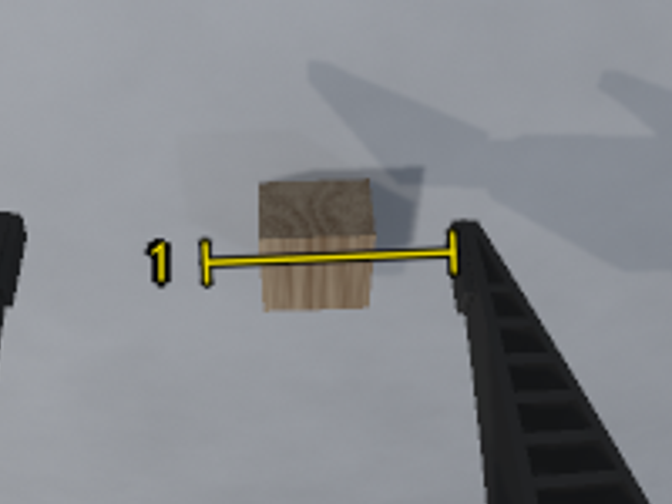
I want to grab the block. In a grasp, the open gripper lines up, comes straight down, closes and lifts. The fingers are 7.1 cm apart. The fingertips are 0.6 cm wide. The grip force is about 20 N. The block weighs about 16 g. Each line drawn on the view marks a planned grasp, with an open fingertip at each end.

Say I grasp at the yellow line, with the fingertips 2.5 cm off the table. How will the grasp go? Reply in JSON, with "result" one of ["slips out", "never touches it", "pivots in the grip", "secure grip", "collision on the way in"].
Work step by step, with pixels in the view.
Open fingertips: (206, 262) and (453, 252)
Way in: clear.
Between the pads: nothing. They close 0.3 cm short of it.
Answer: {"result": "never touches it"}
